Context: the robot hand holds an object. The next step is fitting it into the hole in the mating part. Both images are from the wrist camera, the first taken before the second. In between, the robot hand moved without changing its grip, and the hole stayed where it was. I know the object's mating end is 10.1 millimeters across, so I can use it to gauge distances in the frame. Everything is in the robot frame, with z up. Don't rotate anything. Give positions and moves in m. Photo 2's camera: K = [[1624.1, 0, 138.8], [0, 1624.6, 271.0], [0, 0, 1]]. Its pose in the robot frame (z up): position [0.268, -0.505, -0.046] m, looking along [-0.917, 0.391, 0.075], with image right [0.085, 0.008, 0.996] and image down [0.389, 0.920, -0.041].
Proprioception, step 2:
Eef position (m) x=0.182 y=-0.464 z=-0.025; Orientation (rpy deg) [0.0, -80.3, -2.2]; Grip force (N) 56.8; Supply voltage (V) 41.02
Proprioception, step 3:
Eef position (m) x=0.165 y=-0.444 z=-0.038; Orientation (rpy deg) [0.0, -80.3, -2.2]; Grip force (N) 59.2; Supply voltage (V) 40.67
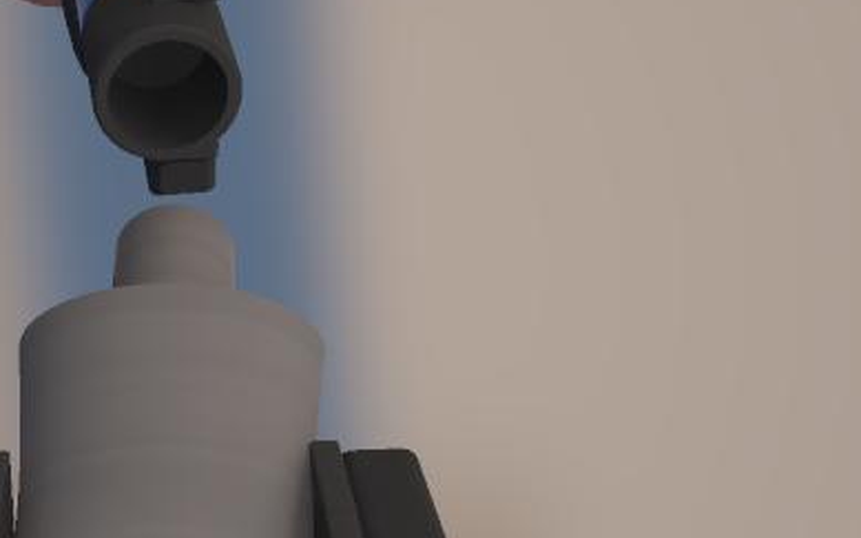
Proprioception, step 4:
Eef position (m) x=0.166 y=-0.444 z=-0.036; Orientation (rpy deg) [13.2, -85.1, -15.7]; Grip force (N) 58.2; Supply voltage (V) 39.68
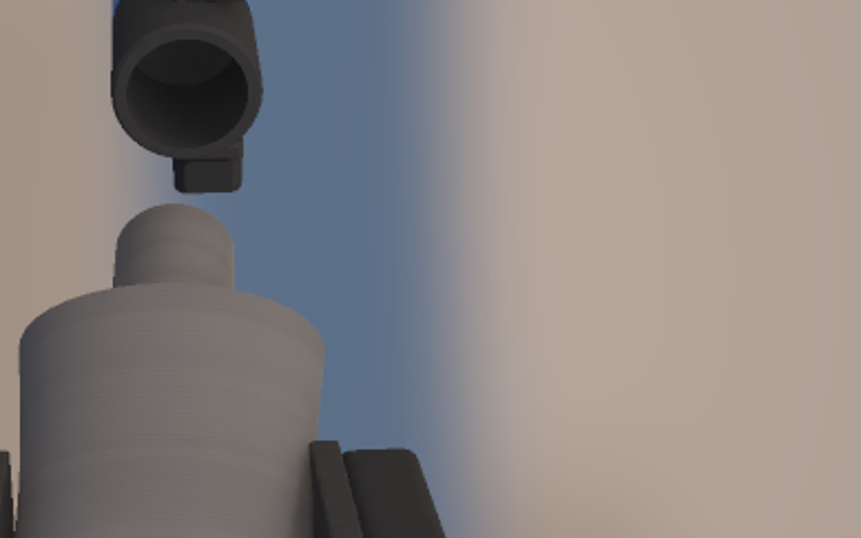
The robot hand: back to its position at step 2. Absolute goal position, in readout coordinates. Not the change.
x=0.182 y=-0.464 z=-0.025
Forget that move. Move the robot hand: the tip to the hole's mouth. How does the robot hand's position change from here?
x=-0.019 y=-0.008 z=0.003
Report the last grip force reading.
58.2 N
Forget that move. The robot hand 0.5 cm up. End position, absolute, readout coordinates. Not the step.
x=0.166 y=-0.444 z=-0.031
